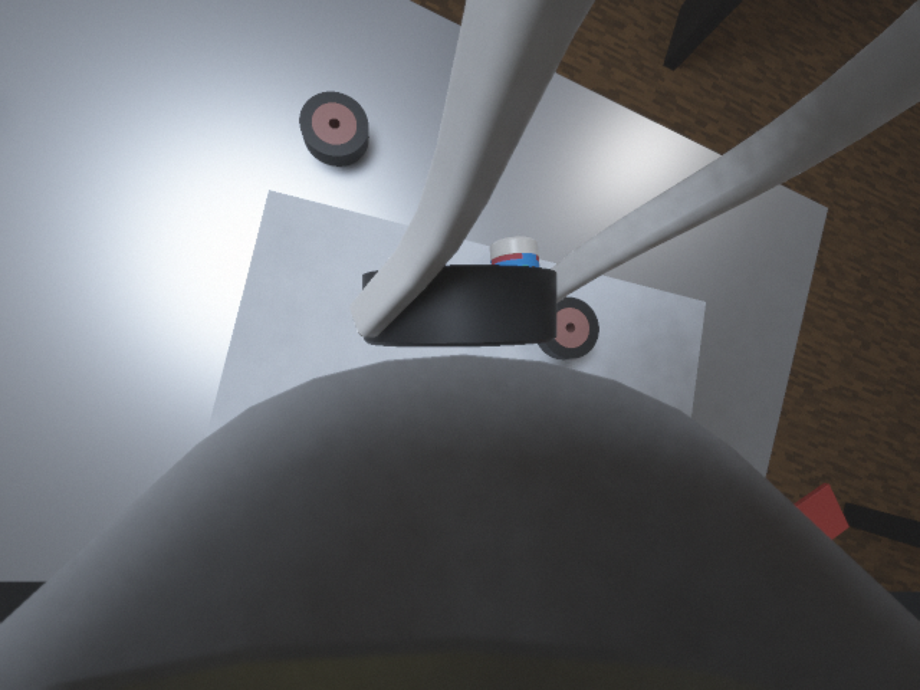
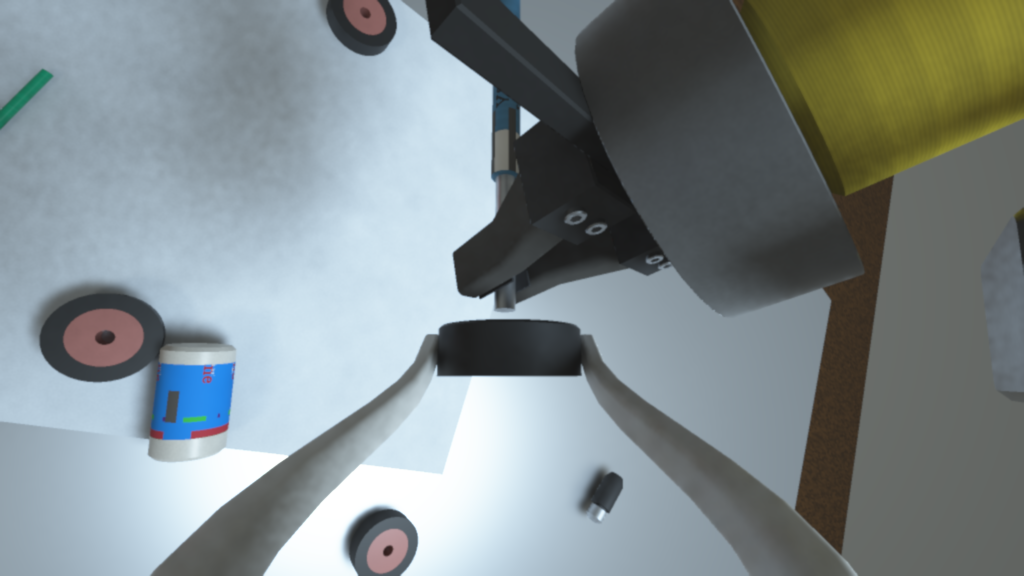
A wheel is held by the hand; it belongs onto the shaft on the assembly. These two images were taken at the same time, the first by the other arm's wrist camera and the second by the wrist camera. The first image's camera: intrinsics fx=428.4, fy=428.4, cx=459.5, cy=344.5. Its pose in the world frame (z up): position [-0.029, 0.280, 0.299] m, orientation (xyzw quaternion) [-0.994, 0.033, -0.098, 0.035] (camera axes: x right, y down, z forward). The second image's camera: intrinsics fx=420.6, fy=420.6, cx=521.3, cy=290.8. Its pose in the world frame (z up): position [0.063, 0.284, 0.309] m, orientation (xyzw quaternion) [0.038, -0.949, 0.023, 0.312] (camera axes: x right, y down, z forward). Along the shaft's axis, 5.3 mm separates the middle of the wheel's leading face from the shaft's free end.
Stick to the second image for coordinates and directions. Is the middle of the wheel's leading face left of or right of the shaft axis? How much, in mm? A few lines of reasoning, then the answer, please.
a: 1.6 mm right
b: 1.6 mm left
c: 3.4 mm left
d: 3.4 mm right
Leading end at (509, 327), shaft at (504, 310)
Gap along the axis ≈ 5.3 mm
Pushed straight on, it lands at (509, 310)
Its miss has a component of 5.4 px right
Scale that way ≈ 3.3 px/mm
Offset = 5.4 / 3.3 = 1.6 mm
Answer: a
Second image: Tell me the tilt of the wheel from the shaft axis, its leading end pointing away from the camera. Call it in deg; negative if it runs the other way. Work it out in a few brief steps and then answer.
If it were straight, the wheel would be seen about 81° from end-on
It's seen about 84° from end-on
Its tail end leans 84 - 81 = 3° farther from the camera, so its leading end points closer to the camera
Answer: -3
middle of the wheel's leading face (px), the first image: (460, 340)
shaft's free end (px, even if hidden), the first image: (464, 363)
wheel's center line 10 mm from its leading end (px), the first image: (459, 295)
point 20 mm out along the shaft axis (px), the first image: (466, 274)
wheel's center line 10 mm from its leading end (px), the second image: (509, 361)
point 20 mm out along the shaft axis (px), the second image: (503, 377)
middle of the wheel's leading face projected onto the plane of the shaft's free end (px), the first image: (459, 364)
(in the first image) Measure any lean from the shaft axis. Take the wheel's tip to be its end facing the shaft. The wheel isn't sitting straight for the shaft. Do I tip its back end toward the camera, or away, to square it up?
Toward
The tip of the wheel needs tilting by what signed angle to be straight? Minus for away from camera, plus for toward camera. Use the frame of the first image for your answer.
-2°
